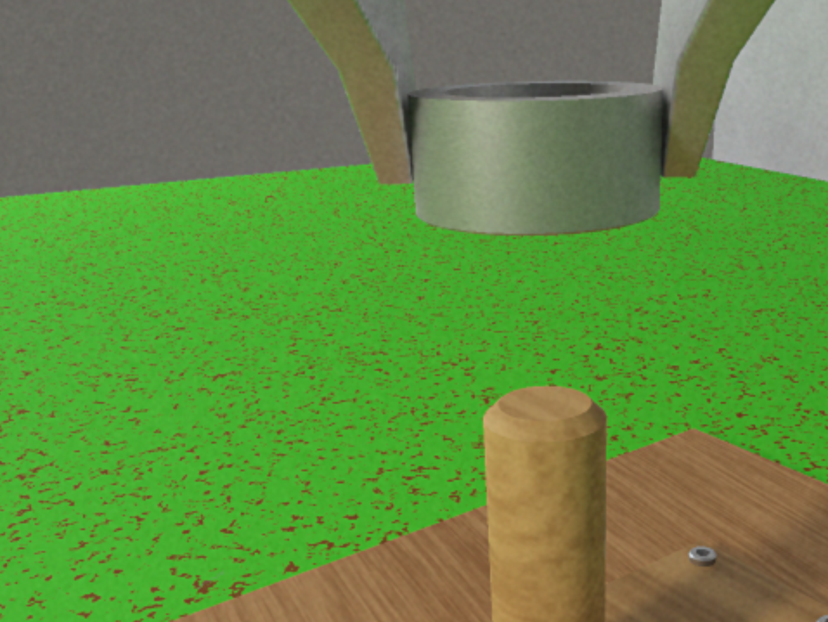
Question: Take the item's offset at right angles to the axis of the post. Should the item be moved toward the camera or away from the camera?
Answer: away from the camera
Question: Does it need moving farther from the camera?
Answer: Yes.
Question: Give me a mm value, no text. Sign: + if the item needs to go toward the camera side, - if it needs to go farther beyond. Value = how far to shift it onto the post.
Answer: -1.9
